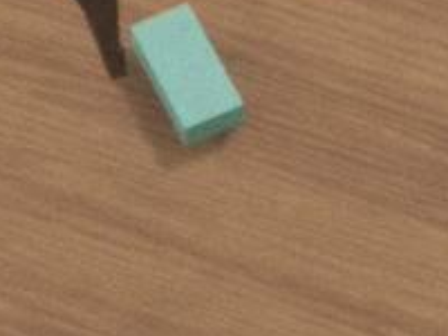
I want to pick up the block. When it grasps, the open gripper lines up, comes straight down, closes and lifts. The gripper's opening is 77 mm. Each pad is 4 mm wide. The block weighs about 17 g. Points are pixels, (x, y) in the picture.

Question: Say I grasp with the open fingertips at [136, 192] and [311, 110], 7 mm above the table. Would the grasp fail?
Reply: Yes.
